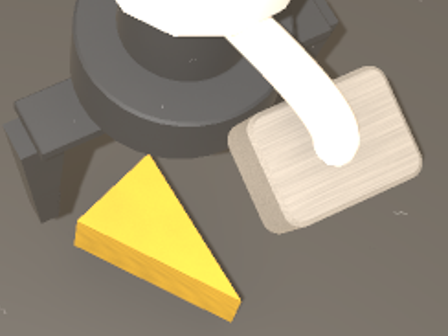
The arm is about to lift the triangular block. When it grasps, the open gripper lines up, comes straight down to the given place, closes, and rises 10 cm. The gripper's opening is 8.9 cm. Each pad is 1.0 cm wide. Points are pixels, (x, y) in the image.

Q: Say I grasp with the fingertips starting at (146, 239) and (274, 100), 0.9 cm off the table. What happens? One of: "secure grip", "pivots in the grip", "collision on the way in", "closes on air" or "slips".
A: collision on the way in
